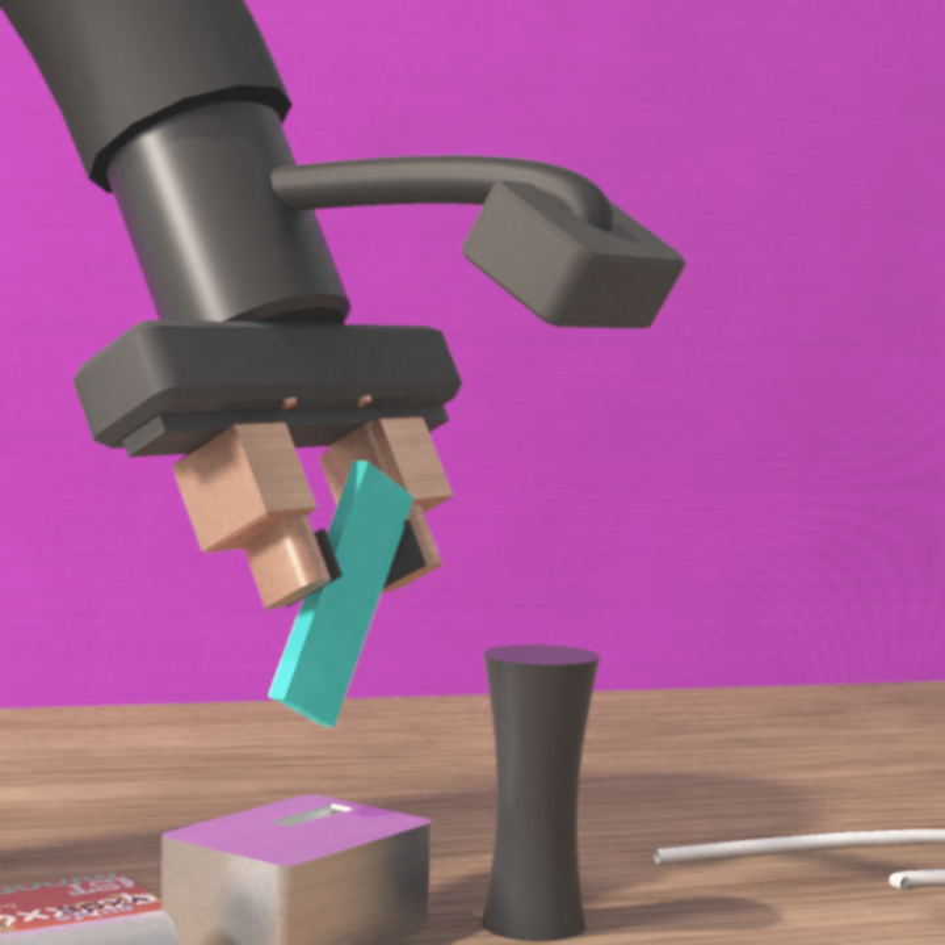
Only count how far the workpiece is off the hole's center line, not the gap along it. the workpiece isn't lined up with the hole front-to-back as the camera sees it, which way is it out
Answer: back, away from the camera
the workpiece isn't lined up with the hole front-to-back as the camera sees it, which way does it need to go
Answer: forward, toward the camera
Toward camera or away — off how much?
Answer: 3.0 mm away from the camera.
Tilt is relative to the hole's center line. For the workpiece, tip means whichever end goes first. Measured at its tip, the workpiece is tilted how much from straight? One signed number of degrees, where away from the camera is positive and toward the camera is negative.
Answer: -21°
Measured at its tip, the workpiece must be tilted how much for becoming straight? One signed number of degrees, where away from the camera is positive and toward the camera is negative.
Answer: +21°
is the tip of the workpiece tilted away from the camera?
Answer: no
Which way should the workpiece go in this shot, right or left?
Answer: It should go right.
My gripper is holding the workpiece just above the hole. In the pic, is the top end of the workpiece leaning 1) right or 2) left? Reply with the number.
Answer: 1
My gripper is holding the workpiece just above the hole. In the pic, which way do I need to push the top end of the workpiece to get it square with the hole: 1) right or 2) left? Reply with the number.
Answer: 2
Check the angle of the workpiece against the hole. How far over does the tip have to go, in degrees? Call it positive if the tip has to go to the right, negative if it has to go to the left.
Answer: +18°
